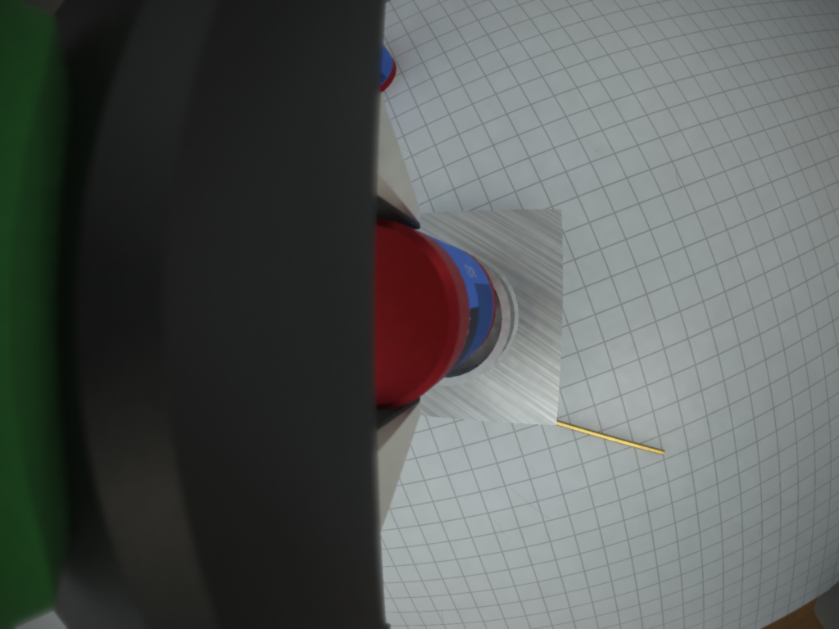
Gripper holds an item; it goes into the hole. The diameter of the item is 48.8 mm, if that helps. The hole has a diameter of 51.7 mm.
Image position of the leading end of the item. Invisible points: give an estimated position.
[437, 304]
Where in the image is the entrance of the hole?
[441, 317]
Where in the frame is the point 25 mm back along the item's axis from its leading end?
[417, 307]
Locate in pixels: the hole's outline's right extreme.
[501, 318]
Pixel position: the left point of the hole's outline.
[385, 317]
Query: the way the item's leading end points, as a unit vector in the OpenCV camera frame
[0.32, -0.06, 0.95]
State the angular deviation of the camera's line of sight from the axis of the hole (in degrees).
15.0
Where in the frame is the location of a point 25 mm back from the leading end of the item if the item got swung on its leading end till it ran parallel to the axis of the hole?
[418, 304]
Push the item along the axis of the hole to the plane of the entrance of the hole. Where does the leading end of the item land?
[441, 304]
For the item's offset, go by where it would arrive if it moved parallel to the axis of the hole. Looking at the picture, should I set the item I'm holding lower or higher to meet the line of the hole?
lower
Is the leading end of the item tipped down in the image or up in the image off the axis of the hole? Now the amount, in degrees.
2.3 degrees up
